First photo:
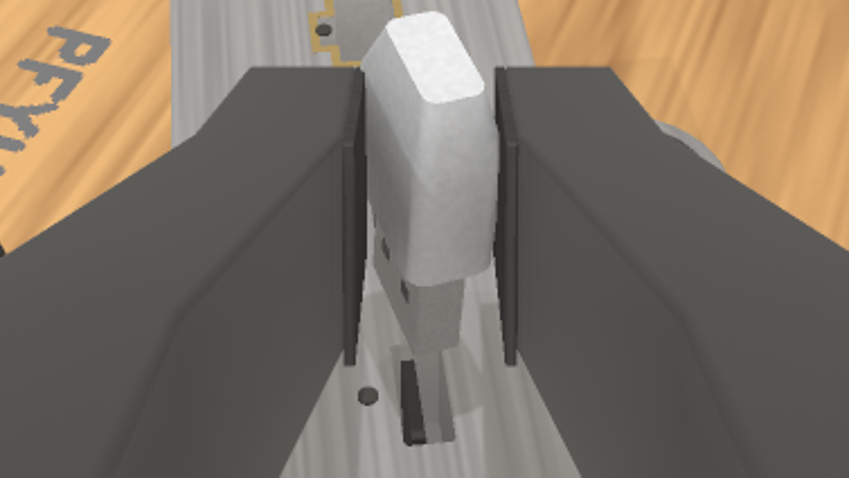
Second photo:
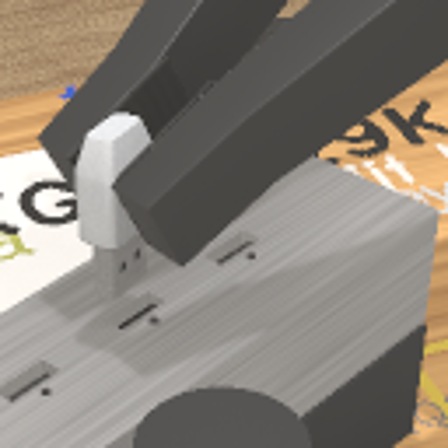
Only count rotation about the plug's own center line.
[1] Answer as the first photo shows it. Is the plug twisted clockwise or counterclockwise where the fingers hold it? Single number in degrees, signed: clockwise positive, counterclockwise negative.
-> -20.6
